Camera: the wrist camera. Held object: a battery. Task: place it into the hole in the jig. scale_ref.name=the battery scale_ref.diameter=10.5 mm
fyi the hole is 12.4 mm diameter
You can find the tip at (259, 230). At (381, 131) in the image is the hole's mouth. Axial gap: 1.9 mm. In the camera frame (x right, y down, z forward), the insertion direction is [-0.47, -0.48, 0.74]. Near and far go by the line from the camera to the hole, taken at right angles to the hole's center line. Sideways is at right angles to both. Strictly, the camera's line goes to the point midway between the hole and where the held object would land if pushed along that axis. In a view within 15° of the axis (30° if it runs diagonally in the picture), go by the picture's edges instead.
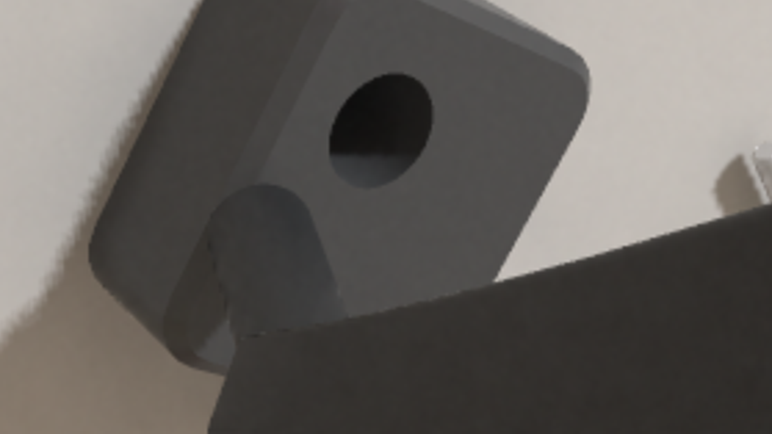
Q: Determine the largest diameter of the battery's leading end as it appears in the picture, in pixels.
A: 103 px

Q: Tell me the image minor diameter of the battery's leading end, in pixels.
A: 89 px

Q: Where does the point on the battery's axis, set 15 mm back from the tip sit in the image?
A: (284, 307)

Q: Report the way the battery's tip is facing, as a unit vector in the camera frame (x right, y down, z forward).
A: [-0.12, -0.54, 0.83]

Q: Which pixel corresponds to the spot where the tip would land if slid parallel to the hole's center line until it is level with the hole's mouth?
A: (249, 222)

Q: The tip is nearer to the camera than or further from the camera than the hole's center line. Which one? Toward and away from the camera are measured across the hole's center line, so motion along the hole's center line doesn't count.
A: Nearer

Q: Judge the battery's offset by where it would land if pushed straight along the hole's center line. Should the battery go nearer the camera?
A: No

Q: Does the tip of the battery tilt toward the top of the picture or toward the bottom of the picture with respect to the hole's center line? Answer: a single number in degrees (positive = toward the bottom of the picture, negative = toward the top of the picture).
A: -14

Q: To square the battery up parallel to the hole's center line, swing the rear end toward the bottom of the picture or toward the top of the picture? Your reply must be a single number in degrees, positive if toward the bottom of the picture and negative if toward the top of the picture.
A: -14

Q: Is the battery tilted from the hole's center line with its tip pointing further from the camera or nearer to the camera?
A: Further

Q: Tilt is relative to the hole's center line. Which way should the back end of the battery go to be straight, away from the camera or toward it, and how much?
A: Away from the camera, 16 degrees.

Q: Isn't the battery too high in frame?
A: No

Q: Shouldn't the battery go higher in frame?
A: Yes
